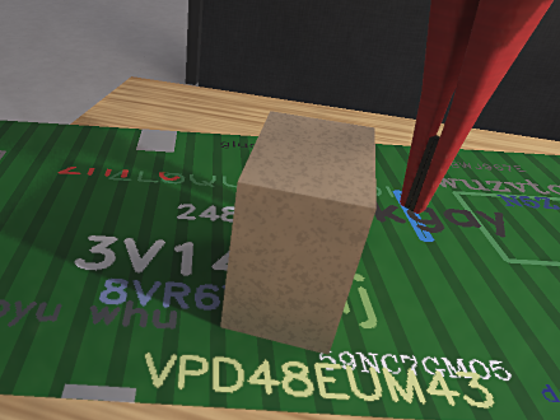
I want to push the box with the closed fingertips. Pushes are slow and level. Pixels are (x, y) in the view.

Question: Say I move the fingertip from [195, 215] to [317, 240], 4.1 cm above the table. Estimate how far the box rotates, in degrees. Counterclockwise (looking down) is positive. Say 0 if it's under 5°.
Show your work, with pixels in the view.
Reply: In the view, it goes mostly right.
The center of mass is at [298, 227]. Projected to the push's height, it's at [301, 211].
The push's line passes below the center of mass.
Pushing right, below the center of mass, turns it counterclockwise.
Answer: 45
